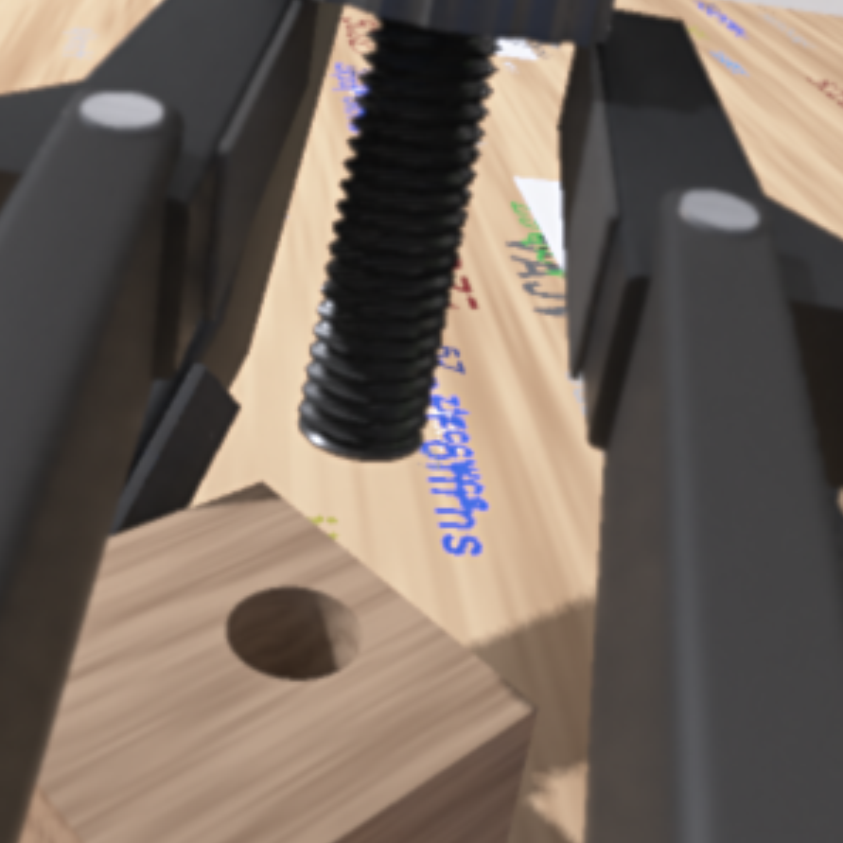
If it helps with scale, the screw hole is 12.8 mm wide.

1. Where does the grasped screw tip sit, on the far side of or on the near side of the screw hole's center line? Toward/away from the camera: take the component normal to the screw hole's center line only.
Far side
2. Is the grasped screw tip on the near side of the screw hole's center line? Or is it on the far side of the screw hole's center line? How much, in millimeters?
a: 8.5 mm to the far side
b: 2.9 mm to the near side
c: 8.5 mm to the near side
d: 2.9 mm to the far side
d
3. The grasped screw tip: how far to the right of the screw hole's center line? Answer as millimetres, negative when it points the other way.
2.9
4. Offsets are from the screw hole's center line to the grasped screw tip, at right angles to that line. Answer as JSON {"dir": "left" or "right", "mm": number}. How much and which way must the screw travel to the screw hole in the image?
{"dir": "left", "mm": 2.9}
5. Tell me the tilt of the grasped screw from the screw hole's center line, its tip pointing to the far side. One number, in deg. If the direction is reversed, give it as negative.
-6
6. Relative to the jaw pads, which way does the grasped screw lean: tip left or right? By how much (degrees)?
Left, 1°
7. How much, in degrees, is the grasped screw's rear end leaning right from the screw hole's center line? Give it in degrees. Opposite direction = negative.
1
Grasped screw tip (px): [359, 434]
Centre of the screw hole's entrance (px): [294, 631]
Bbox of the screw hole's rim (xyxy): [225, 586, 362, 680]
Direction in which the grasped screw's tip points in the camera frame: [-0.19, 0.96, 0.19]
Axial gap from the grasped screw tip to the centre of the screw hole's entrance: 19.9 mm
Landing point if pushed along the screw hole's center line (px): [328, 615]
